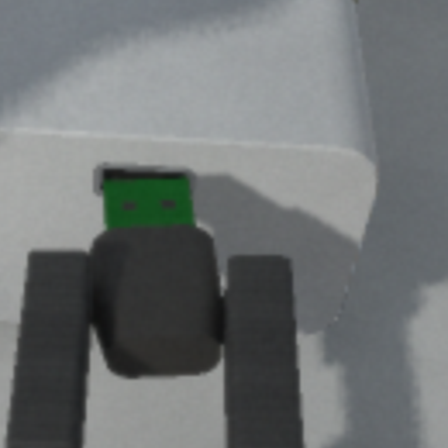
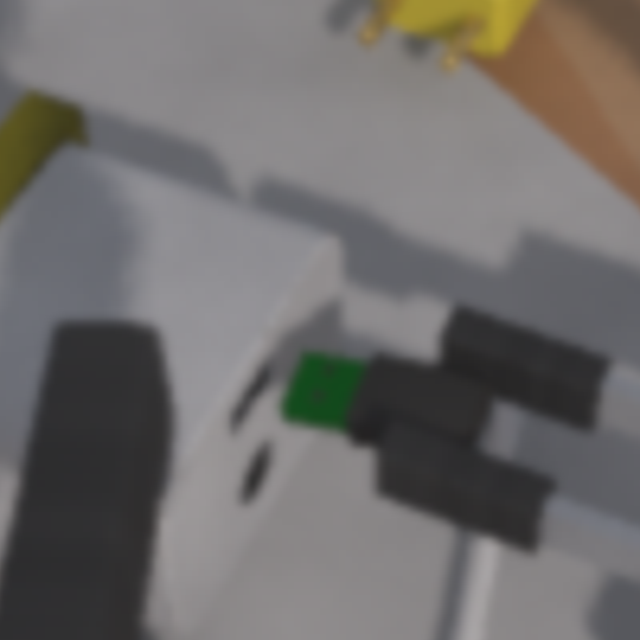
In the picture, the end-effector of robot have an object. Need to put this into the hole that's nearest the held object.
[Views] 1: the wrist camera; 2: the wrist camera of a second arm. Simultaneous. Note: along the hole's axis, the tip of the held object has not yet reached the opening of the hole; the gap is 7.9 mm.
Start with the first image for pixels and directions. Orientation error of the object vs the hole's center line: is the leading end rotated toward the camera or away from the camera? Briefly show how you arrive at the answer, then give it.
Leading end at (145, 191)
30 mm back along its center line: (162, 347)
If it were straight, that would be at (138, 371)
The difference has a component of 21.7 px toward the camera
At about 4.7 px/mm, that's 21.7 / 4.7 = 4.6 mm
Its rear end leans asin(4.6 / 30) = 9° that way, so its leading end points away from the camera
Answer: away
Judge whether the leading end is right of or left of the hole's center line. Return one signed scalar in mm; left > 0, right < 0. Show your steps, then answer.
Leading end at (145, 191), hole at (143, 182)
Gap along the axis ≈ 7.9 mm
Pushed straight in, it lands at (147, 150)
Its miss has a component of 2.0 px right
Scale that way ≈ 6.82 px/mm
Offset = 2.0 / 6.82 = 0.3 mm
Answer: -0.3
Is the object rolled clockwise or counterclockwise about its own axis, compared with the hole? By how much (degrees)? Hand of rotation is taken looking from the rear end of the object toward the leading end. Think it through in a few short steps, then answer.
Across its leading end, its midline runs from (102, 192) to (188, 189)
Matched to the hole, that would run from (102, 191) to (188, 191)
So it's rolled about 3° counterclockwise
Answer: counterclockwise, 3 degrees
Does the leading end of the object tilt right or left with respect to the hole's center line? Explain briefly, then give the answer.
Leading end at (145, 191)
30 mm back along its center line: (162, 347)
If it were straight, that would be at (138, 371)
The difference has a component of 22.7 px right
At about 8.25 px/mm, that's 22.7 / 8.25 = 2.8 mm
Its rear end leans asin(2.8 / 30) = 5° that way, so its leading end points left
Answer: left
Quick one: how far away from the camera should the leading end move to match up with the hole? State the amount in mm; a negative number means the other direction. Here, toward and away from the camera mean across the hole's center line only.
6.8
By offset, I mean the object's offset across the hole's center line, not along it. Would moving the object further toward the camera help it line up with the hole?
No
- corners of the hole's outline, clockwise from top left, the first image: (101, 168), (188, 173), (185, 197), (100, 192)
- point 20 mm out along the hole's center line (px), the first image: (139, 289)
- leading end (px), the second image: (293, 386)
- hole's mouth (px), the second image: (250, 395)
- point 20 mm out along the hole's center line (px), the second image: (361, 436)
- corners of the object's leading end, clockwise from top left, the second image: (303, 348), (308, 366), (282, 423), (276, 406)
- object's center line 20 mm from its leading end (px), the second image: (409, 407)
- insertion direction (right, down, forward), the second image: [-0.92, -0.31, 0.24]
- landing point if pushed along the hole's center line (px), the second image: (249, 369)
